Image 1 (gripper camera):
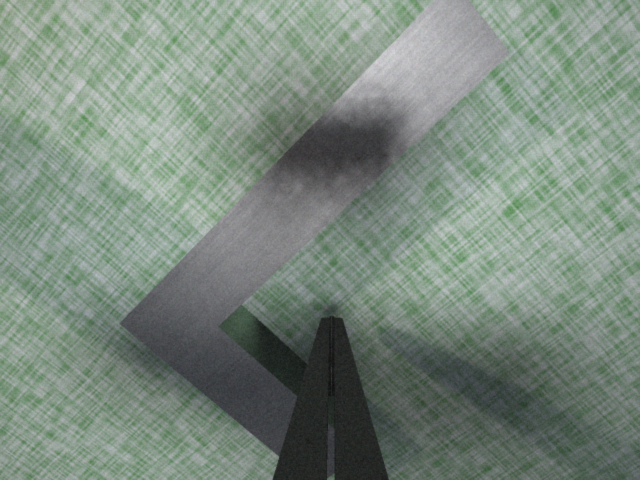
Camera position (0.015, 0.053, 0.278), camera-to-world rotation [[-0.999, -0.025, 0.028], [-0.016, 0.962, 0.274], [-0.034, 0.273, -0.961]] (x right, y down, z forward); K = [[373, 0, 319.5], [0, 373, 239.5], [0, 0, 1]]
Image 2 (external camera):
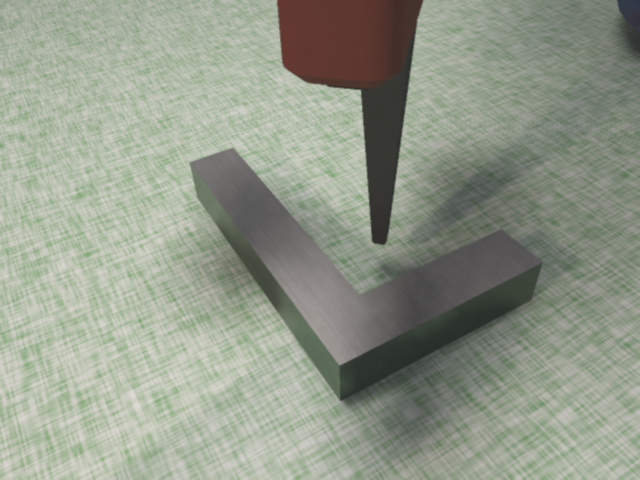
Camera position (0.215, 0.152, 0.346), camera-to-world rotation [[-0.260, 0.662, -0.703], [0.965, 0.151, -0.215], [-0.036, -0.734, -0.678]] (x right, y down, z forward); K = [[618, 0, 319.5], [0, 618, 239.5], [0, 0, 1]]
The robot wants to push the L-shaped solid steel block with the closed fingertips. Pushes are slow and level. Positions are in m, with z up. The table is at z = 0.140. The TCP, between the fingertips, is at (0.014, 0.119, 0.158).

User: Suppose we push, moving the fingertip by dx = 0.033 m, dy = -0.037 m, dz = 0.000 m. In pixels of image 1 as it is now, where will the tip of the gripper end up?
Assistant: (235, 219)

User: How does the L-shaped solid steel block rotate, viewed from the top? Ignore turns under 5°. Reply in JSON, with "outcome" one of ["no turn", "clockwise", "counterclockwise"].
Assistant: {"outcome": "no turn"}

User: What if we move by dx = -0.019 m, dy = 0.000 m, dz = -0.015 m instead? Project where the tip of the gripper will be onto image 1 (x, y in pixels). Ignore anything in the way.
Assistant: (380, 306)

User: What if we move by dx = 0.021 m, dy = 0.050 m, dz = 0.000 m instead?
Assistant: (276, 436)

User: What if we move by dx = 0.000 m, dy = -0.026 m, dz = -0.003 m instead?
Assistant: (333, 251)

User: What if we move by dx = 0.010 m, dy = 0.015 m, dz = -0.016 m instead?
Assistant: (307, 336)

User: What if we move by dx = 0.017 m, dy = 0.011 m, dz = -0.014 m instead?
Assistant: (288, 328)
